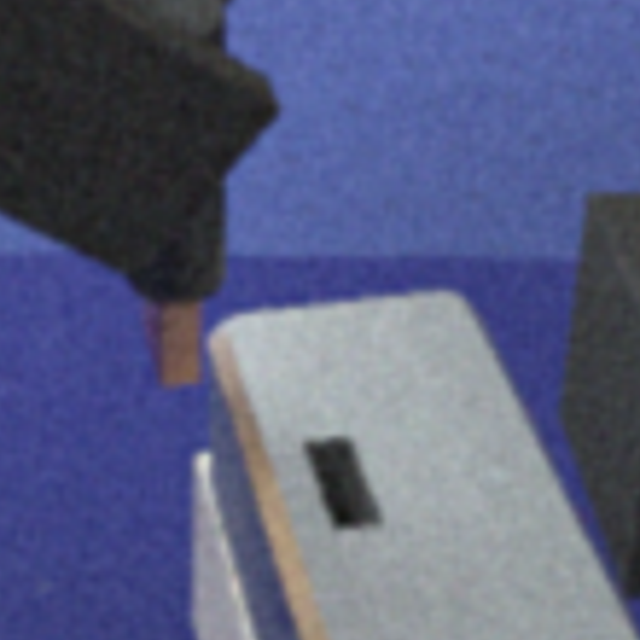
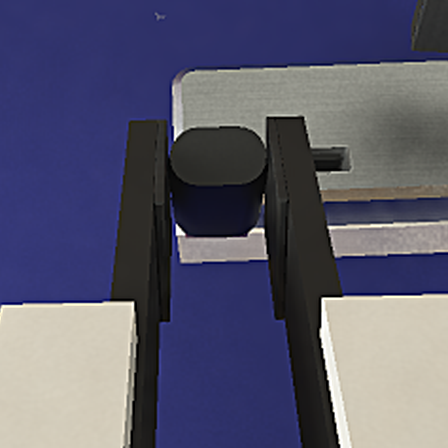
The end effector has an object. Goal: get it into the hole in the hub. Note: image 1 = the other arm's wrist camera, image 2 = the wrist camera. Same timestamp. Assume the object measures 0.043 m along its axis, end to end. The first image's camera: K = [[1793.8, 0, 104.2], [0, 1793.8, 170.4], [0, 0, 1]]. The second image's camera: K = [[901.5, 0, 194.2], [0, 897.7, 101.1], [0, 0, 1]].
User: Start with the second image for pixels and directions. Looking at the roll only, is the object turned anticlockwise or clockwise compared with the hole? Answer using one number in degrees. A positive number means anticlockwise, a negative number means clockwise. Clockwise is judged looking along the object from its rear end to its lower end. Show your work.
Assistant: Across its lower end, its midline runs from (185, 227) to (246, 226)
Matched to the hole, that would run from (185, 228) to (246, 225)
So it's rolled about 1° clockwise
So: -1
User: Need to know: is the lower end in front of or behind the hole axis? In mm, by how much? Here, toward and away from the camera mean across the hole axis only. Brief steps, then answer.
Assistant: The second image: lower end at (216, 226), hole at (318, 160)
The first image: lower end at (171, 350), hole at (341, 482)
Let g be the gap along the axis, d the offset away from the second image's camera, and s the offset to the right in the second image
s ≈ -17.0 mm
In the second image it looks -19.0 mm out along the axis: 0.34 g + 0.93 d + 0.13 s = -19.0
In the first image it looks 12.2 mm out along the axis: 0.71 g + 0.03 d - 0.7 s = 12.2
Solving: g = 1.2 mm, d = -18.5 mm
So: in front, 18.5 mm
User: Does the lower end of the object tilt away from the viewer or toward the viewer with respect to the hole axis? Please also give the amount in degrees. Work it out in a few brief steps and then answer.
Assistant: If it were straight, the object would be seen about 14° from end-on
It's seen about 14° from end-on
Its rear end leans 14 - 14 = 0°
So: 0 degrees
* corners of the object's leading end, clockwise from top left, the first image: (141, 317), (182, 312), (201, 384), (159, 389)
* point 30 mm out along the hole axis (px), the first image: (359, 240)
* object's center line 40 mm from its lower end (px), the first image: (170, 27)
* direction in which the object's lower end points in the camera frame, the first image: [0.02, 0.82, 0.57]
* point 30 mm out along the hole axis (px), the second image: (338, 104)
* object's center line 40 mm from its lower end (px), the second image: (218, 162)
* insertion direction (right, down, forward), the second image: [0.01, 0.38, 0.93]
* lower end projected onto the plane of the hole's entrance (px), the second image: (216, 228)
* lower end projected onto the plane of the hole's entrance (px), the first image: (171, 358)
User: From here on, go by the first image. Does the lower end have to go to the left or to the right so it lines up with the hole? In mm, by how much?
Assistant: right, 18.0 mm
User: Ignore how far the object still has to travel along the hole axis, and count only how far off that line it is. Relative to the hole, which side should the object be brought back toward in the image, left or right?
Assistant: Right
